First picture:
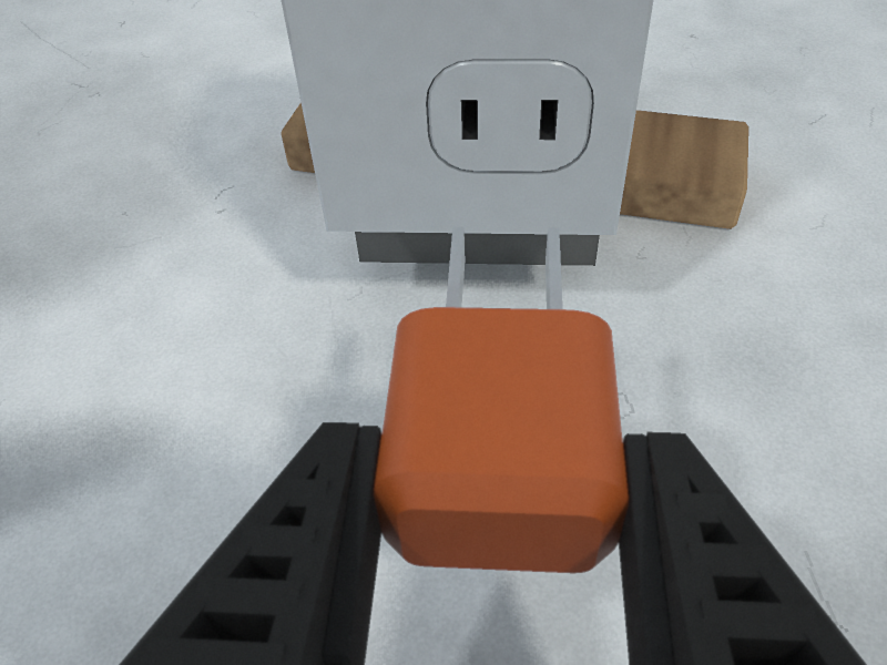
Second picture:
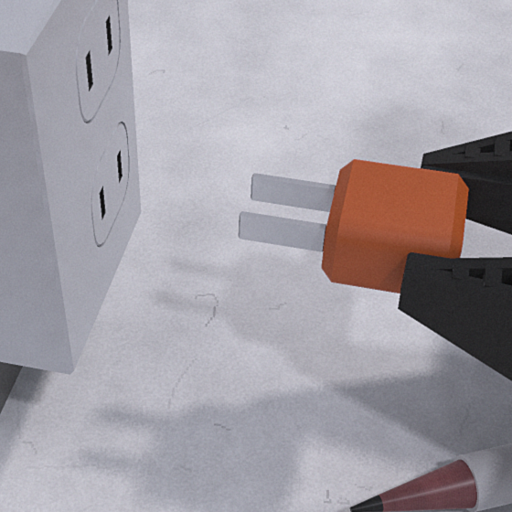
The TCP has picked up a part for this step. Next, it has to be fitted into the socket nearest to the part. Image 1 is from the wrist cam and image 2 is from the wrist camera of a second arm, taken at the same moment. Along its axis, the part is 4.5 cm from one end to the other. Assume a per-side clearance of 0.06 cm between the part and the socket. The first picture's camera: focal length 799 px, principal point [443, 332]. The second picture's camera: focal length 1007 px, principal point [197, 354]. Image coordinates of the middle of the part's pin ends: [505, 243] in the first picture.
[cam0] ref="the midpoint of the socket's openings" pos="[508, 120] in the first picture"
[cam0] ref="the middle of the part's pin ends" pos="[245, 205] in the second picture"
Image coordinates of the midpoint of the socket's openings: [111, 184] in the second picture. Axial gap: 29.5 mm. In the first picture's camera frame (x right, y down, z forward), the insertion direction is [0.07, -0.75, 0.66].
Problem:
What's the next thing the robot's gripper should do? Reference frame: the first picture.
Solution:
It's lined up and straight, so slide it straight in.

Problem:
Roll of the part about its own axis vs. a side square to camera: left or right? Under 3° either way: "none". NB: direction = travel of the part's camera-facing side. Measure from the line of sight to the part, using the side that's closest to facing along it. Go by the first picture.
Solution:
none
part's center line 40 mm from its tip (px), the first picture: [499, 501]
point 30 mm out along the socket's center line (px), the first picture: [506, 245]
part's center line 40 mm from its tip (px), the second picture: [436, 234]
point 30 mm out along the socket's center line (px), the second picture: [247, 205]
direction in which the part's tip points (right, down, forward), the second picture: [-0.97, -0.17, 0.16]
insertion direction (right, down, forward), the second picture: [-0.97, -0.17, 0.16]
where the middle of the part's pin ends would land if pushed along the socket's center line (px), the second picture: [111, 184]
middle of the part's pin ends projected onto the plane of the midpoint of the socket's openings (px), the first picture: [508, 120]

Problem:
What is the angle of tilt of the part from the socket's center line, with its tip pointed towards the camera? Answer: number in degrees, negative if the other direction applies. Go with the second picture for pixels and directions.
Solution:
0
